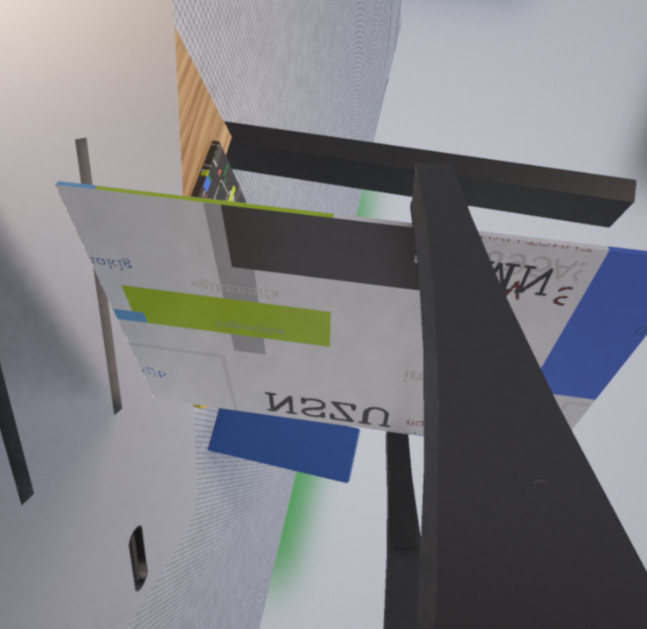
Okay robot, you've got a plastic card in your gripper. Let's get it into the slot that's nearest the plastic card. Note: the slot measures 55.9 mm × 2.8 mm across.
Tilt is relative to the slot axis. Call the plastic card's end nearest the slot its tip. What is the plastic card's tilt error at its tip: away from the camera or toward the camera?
The tip is off by 5° toward the camera.

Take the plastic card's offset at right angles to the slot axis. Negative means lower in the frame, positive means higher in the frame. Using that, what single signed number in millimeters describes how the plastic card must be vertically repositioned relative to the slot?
+3.2 mm

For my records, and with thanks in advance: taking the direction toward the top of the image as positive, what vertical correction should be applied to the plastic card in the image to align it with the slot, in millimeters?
+3.2 mm

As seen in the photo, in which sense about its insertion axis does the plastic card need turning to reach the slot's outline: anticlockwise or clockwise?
clockwise

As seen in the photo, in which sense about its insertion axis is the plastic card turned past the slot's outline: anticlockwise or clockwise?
anticlockwise

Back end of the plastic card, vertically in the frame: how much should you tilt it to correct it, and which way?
4°, down

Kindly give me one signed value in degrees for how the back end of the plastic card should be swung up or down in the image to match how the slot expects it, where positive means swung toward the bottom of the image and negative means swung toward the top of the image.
+4°

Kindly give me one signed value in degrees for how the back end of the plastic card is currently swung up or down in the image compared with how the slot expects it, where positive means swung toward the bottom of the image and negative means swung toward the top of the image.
-4°

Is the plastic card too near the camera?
Yes
